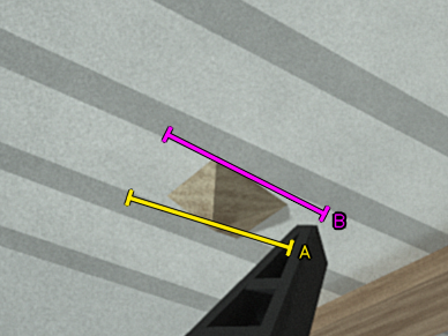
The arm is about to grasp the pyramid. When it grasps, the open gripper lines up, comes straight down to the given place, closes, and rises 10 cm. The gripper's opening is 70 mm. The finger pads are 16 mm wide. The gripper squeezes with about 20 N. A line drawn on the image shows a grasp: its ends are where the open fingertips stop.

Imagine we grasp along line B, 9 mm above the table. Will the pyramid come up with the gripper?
No
